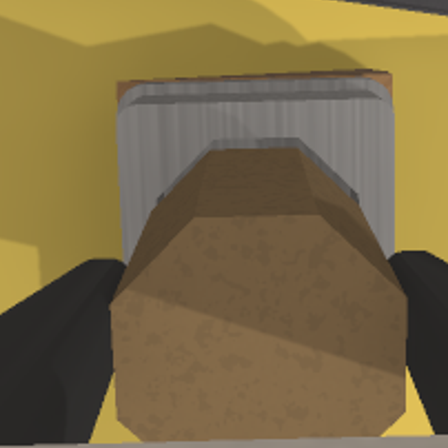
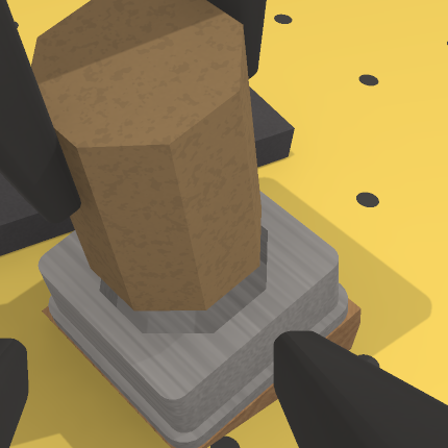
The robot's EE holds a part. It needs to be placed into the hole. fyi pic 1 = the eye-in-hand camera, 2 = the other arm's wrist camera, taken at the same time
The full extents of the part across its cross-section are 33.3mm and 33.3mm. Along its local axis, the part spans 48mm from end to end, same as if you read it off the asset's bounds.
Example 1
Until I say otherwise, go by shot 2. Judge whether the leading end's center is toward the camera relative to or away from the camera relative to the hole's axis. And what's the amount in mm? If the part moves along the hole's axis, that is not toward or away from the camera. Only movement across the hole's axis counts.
0.2 mm toward
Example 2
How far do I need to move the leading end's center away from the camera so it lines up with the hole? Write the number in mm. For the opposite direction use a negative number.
0.2
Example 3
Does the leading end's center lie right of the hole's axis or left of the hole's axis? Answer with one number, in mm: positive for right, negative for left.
-0.4
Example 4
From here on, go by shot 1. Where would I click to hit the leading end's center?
(256, 250)
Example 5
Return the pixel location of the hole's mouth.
(258, 237)
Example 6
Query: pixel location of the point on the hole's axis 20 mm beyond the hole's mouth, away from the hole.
(259, 269)
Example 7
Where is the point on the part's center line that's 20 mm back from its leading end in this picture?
(257, 286)
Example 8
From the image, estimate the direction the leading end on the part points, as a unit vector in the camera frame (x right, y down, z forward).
[-0.01, -0.20, 0.98]
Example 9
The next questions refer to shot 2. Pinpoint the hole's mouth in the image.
(183, 260)
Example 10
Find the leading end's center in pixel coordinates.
(176, 237)
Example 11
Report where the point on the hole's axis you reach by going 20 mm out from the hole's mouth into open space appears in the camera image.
(169, 202)
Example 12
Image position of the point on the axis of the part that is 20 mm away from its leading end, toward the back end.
(161, 175)
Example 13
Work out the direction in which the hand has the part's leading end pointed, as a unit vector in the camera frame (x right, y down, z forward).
[0.16, 0.53, 0.83]
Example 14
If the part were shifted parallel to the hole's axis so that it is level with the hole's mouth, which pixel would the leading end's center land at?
(182, 261)
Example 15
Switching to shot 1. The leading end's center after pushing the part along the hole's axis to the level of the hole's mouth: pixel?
(256, 237)
